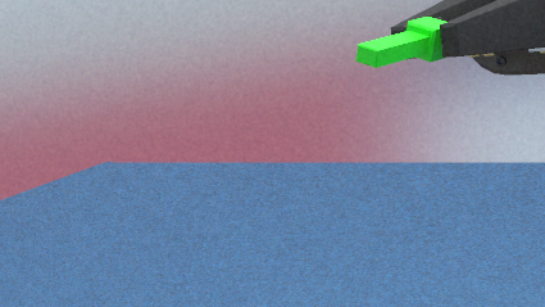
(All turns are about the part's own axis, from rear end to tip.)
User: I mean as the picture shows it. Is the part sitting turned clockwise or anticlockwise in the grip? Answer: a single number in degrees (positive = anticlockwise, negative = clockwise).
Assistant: -18
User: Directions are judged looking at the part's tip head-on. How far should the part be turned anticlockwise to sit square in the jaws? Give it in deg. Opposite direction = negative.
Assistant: 18
